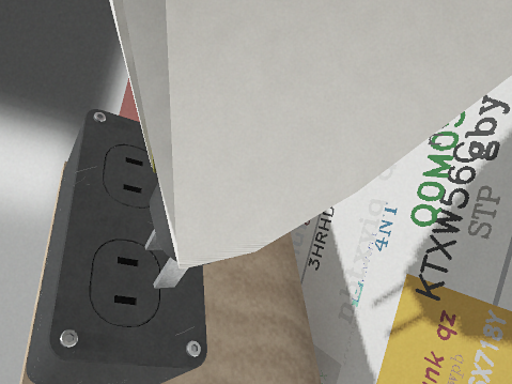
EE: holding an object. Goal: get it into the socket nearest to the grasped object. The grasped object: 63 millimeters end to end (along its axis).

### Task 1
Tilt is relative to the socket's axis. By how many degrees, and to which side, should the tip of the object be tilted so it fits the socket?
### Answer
4° to the left

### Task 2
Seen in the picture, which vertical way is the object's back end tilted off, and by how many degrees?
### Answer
Up, 8°

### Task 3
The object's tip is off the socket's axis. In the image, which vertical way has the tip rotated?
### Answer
Down

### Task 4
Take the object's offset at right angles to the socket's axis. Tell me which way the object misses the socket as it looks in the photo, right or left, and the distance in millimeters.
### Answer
Right, 5.7 millimeters

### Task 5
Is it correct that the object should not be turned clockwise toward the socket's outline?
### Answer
No
